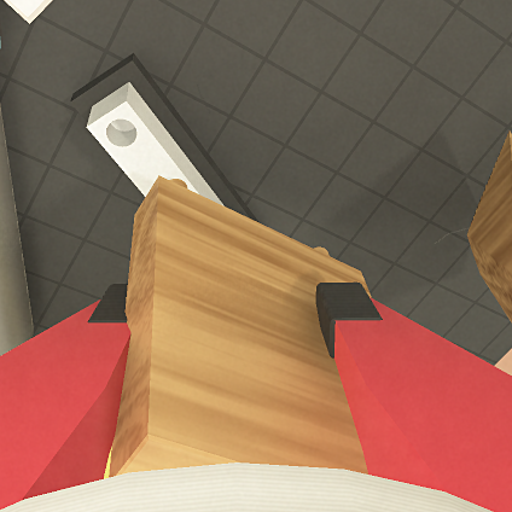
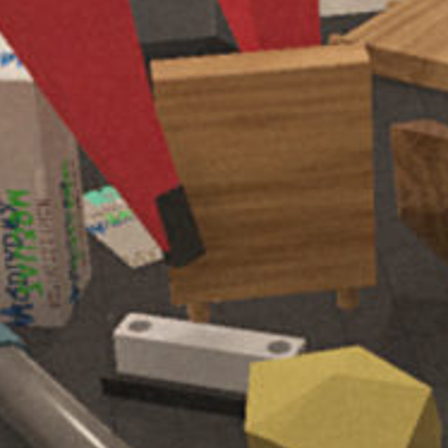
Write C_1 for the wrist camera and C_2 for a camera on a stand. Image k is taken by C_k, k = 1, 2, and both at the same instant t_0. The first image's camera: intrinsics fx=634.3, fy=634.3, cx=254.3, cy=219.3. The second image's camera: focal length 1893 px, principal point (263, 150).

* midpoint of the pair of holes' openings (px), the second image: (208, 336)
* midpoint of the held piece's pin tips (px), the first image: (249, 222)
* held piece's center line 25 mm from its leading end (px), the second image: (269, 234)
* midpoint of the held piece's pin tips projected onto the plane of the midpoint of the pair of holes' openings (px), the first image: (248, 216)
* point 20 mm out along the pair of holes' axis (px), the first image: (175, 243)
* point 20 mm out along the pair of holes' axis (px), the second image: (203, 273)

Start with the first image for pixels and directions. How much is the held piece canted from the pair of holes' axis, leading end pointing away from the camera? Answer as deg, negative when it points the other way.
-1
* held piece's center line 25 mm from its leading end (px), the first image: (261, 287)
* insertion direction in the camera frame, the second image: [0.06, 0.89, 0.45]
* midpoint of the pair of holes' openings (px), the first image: (174, 198)
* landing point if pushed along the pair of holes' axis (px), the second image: (274, 321)

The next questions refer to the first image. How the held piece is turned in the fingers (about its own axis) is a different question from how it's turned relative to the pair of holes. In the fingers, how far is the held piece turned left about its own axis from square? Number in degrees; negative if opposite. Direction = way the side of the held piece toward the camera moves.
-32

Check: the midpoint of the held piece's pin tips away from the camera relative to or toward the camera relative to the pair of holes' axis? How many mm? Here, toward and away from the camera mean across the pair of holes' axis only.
7.6 mm away

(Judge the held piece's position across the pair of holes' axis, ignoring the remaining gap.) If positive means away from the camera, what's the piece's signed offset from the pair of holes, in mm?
+7.6 mm

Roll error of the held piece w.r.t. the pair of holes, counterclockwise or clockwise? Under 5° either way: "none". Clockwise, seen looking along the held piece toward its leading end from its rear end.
counterclockwise

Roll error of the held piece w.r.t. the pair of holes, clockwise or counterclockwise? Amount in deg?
26° counterclockwise
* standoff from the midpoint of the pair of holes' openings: 2.9 mm

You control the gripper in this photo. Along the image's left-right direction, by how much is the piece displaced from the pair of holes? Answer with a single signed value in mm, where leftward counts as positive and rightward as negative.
-17.5 mm

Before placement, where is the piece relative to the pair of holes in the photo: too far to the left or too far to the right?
It's too far to the right.
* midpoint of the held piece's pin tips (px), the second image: (273, 312)

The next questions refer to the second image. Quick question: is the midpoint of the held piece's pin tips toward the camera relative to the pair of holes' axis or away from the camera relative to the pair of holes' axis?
away

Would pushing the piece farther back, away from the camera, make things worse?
Yes
